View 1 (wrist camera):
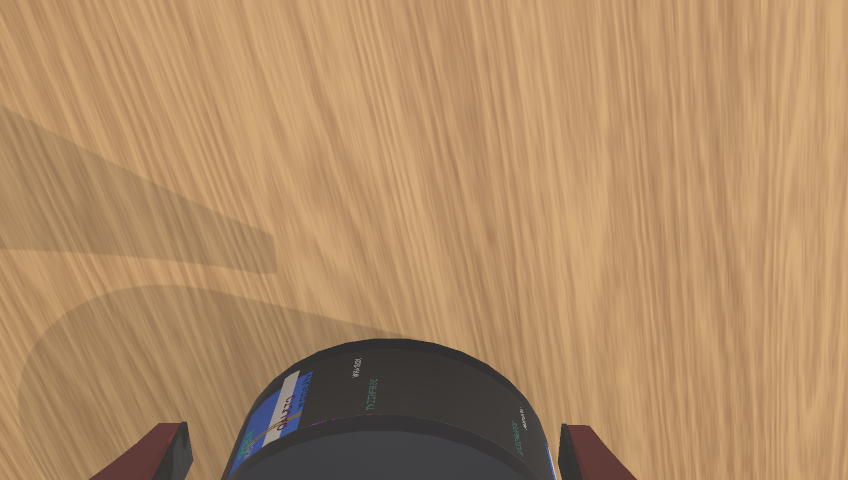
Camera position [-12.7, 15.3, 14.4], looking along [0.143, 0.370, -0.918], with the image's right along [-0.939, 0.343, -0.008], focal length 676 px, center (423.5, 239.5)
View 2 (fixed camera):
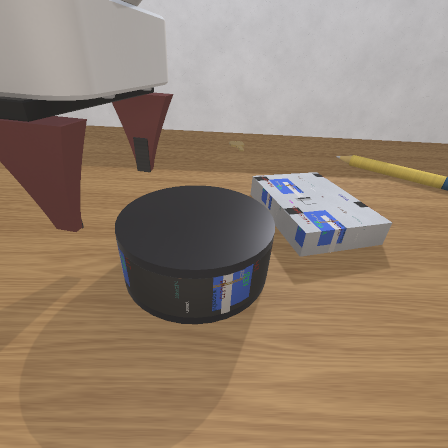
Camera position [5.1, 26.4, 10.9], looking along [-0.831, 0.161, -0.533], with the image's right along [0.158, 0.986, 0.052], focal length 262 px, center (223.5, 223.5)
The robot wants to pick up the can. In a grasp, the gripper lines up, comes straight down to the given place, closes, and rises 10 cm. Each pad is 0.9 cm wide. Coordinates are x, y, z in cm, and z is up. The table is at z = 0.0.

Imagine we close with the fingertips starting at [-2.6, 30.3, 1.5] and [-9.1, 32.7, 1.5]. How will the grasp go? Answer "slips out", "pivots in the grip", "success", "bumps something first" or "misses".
slips out
